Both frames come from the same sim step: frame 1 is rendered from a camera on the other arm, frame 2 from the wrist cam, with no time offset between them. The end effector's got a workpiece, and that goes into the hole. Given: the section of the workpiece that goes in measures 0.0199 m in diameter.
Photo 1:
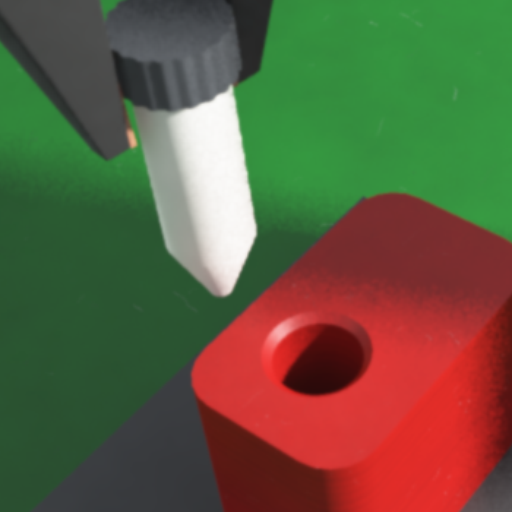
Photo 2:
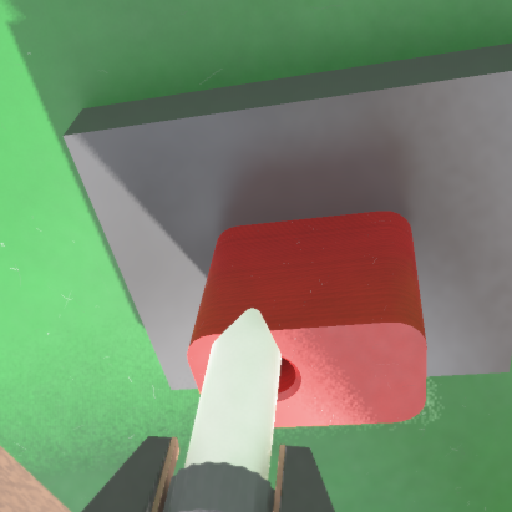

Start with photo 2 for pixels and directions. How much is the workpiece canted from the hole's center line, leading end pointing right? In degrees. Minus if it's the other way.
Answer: 0
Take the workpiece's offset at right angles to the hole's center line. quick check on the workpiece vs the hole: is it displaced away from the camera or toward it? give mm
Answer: toward the camera, 28.5 mm
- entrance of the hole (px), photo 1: [317, 352]
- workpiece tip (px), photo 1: [221, 288]
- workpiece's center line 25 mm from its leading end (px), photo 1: [205, 210]
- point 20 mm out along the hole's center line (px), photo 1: [309, 291]
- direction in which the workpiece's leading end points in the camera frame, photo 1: [0.03, 0.70, 0.72]
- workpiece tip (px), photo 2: [252, 314]
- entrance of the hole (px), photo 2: [265, 378]
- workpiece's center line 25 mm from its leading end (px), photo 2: [242, 374]
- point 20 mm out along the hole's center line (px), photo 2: [259, 424]
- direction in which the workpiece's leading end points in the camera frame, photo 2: [0.09, -0.73, 0.68]
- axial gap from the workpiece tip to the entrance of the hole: 1.4 mm
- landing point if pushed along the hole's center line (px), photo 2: [253, 311]
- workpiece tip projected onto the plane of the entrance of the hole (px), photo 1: [222, 292]
